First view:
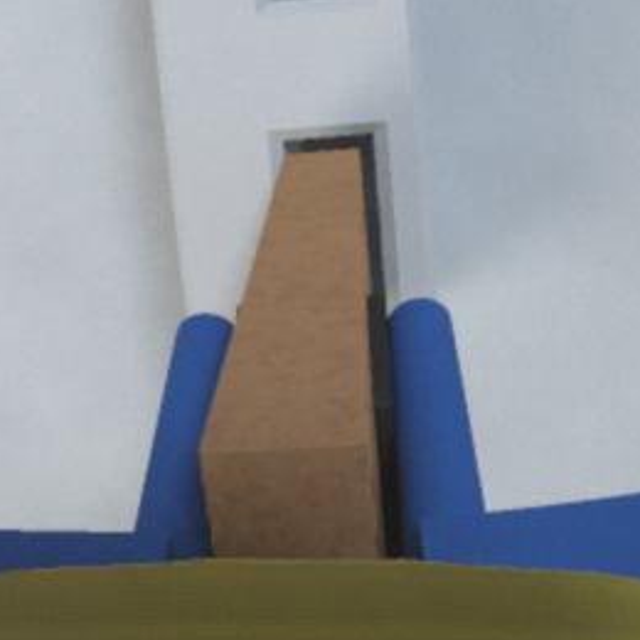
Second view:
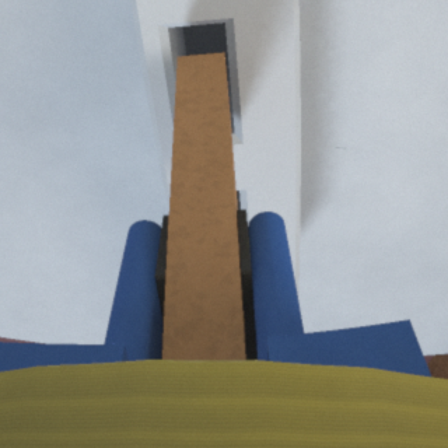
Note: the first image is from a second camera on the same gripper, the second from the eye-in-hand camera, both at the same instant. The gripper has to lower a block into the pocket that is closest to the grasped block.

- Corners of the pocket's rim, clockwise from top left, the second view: [167, 31], [225, 26], [235, 138], [183, 142]

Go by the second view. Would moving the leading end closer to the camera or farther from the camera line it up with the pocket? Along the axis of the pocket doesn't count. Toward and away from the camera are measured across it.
Closer

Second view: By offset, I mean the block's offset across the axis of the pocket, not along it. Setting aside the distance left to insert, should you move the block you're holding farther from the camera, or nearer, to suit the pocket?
Nearer
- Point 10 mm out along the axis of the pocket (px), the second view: [203, 112]
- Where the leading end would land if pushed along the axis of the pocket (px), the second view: [206, 92]
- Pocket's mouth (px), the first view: [337, 246]
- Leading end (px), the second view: [207, 108]
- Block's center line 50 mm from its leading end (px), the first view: [320, 409]
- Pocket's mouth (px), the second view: [203, 88]
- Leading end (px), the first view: [330, 253]
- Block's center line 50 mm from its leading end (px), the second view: [210, 279]
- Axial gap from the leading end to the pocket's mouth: 7.0 mm
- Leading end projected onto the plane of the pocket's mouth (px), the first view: [331, 239]

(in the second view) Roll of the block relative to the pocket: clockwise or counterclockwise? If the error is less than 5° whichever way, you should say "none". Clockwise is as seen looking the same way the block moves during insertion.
none
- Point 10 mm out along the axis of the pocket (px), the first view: [336, 268]
